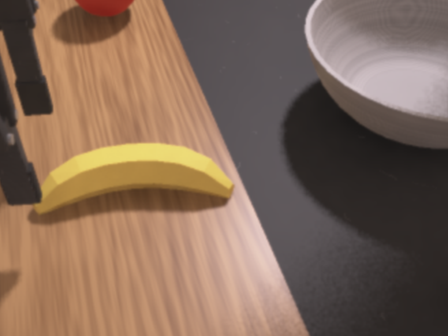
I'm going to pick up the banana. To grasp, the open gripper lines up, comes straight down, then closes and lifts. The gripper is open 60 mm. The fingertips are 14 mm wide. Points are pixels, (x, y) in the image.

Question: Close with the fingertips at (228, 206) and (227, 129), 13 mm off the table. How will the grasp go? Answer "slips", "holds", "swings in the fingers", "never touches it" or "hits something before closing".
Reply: slips
